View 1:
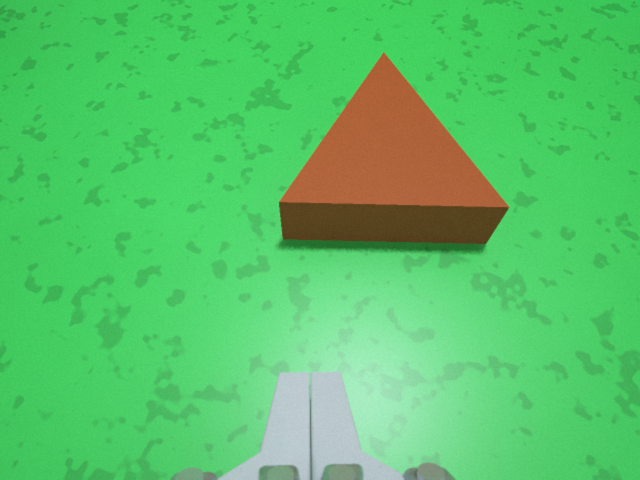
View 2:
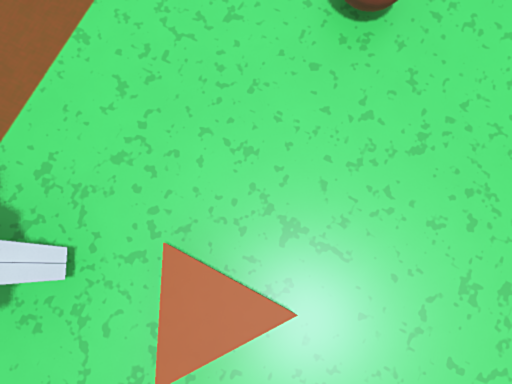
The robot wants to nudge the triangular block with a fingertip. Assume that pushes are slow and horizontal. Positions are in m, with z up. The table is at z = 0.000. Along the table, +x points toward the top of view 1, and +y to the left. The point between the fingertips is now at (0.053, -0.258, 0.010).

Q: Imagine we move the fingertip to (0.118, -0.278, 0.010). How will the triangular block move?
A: It slides along with almost no turn.

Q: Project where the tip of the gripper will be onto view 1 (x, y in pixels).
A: (375, 204)
